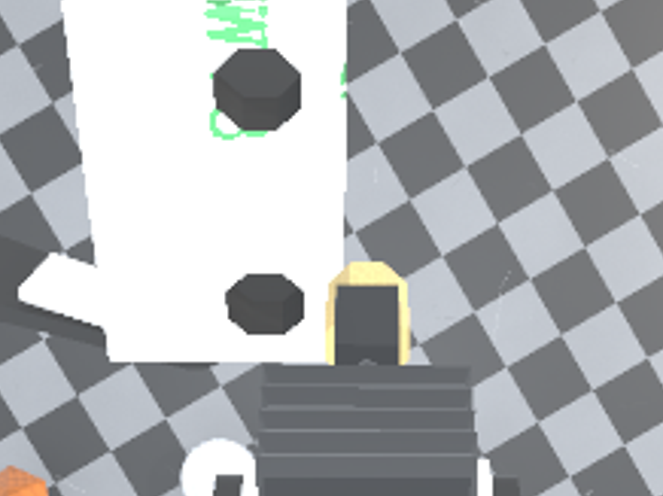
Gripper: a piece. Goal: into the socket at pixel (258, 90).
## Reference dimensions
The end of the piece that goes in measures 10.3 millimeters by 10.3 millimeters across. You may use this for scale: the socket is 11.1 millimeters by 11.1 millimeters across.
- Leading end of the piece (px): x=367, y=294
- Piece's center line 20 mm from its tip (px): x=367, y=388
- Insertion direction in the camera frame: [-0.05, -0.70, 0.71]
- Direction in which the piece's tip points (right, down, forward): [-0.02, -0.66, 0.75]
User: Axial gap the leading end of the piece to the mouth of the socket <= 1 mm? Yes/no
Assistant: No
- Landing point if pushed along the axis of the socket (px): x=364, y=241
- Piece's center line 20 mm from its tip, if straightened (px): x=372, y=394
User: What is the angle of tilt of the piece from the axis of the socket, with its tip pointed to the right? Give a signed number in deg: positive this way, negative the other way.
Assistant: 2
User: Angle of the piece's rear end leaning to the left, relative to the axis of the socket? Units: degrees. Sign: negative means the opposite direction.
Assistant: 2
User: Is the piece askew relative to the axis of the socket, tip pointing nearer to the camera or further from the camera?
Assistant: Further
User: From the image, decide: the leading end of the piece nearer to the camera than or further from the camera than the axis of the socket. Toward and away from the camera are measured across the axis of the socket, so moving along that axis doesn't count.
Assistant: Further
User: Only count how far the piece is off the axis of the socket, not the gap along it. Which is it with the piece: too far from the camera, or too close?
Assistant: Too far from the camera, 22.2 mm.
